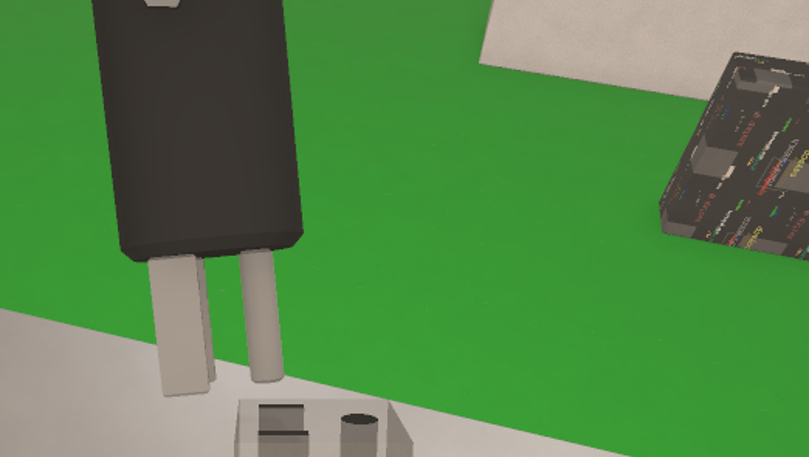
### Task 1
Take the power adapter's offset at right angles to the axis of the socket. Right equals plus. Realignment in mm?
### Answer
13 mm
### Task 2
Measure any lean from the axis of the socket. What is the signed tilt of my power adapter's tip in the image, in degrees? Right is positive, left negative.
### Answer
6°
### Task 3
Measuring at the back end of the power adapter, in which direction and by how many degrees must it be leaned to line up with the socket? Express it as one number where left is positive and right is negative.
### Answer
-6°
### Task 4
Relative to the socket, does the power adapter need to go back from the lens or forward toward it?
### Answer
Forward toward the lens, 2 mm.
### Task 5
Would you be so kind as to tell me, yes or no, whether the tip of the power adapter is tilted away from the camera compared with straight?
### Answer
No
